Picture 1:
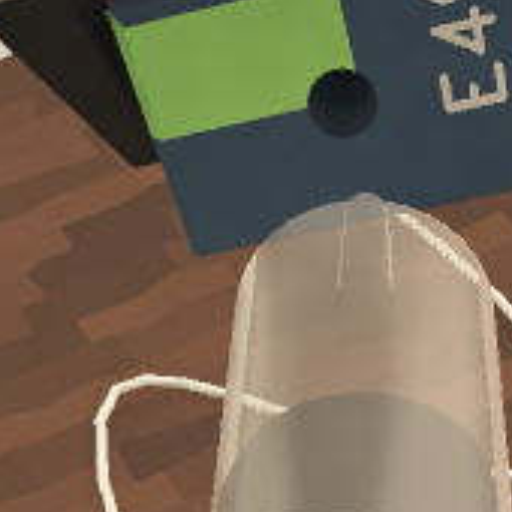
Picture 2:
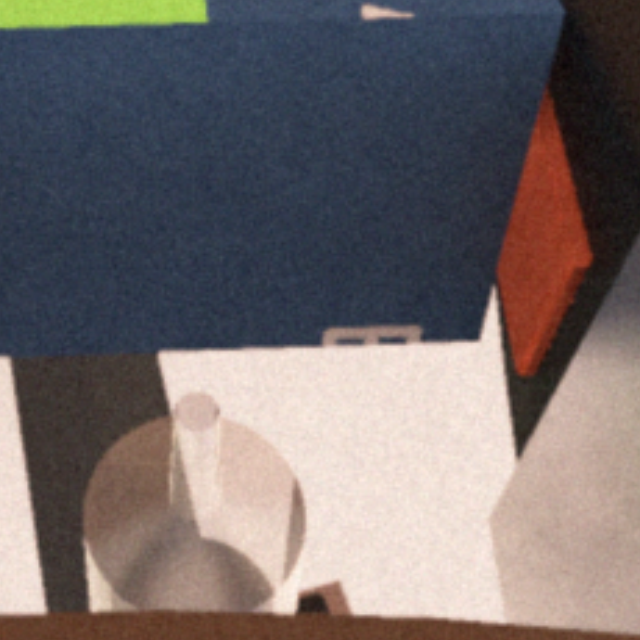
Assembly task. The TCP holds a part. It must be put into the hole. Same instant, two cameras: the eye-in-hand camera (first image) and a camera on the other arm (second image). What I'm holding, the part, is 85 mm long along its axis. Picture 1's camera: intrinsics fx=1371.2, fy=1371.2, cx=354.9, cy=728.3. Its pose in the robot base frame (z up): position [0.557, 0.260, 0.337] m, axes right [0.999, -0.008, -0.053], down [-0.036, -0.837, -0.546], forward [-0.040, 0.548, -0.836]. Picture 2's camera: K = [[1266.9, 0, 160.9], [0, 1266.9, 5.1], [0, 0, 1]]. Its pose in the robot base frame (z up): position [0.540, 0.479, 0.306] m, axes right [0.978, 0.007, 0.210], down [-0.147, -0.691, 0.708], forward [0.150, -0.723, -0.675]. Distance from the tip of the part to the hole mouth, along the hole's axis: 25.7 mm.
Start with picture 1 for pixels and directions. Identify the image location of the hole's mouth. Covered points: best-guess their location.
(342,104)

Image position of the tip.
(365,213)

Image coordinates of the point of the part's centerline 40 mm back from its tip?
(362,492)

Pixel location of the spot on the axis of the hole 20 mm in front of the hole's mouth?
(338,201)

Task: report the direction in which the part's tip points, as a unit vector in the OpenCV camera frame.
[0.01, -0.77, 0.64]

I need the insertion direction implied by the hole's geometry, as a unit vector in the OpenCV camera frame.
[0.01, -0.77, 0.64]

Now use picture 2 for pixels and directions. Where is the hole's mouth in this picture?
(161,211)

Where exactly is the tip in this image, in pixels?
(196,411)

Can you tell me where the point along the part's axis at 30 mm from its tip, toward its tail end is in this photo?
(193,573)

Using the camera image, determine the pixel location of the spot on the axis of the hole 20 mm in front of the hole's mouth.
(162,362)

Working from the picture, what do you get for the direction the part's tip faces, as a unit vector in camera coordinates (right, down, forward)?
[-0.01, -0.77, -0.64]

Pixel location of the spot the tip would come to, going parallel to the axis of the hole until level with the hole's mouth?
(200,222)

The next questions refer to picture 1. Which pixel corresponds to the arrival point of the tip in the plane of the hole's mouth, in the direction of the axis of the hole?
(367,85)

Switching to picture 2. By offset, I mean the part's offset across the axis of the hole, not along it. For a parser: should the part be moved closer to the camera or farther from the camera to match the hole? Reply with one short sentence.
It should be moved farther from the camera.

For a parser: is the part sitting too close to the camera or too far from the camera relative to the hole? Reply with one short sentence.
It is too close to the camera.
